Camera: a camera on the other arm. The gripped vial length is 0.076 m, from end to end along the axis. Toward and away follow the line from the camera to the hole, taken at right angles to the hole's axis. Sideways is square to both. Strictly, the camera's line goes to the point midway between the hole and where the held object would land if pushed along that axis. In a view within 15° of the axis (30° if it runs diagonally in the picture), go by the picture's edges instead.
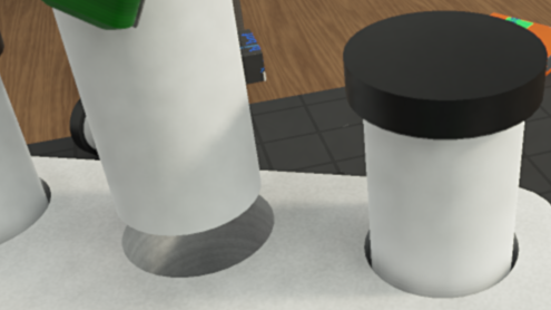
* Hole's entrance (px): (199, 227)
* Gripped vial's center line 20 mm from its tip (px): (169, 107)
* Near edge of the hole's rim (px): (210, 273)
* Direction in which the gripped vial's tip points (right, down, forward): [0.02, 0.80, 0.60]

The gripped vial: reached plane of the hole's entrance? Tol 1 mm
No
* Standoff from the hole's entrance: 9.2 mm
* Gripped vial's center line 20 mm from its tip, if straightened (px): (169, 107)
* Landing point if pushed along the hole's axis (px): (198, 230)
